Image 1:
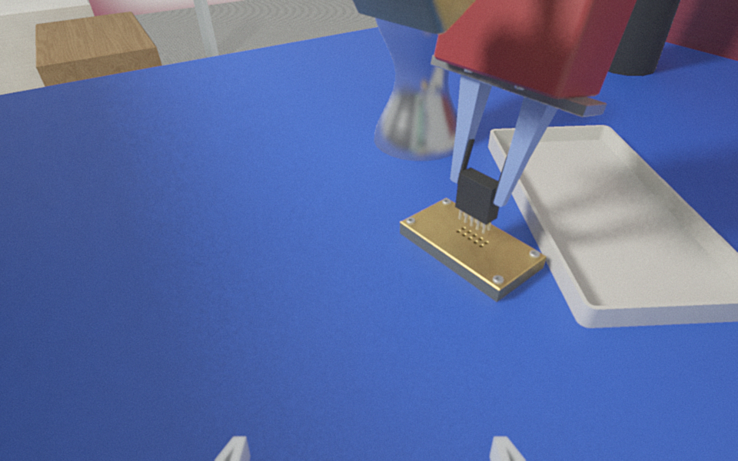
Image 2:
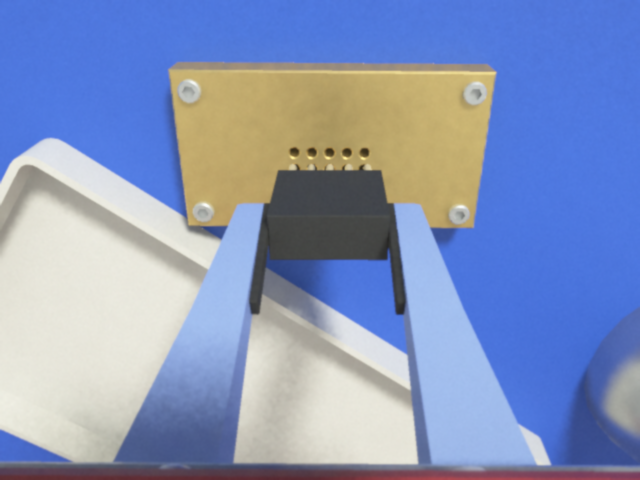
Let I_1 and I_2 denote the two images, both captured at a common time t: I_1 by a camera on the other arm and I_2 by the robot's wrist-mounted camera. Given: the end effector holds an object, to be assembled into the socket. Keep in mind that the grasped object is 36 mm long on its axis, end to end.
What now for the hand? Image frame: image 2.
It's lined up and straight, so slide it straight in.
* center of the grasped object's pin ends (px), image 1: (473, 223)
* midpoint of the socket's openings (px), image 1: (472, 236)
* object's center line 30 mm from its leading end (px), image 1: (479, 186)
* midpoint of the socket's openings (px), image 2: (329, 161)
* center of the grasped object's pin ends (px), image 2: (330, 176)
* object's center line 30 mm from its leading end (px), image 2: (328, 226)
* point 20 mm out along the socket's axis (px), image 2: (328, 188)
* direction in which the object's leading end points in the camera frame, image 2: [0.01, -0.48, 0.87]
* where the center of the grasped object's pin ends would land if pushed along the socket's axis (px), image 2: (330, 162)
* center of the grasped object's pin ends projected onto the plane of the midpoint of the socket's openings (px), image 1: (472, 236)
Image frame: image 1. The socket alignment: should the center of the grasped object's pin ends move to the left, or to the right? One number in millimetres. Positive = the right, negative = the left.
0.1
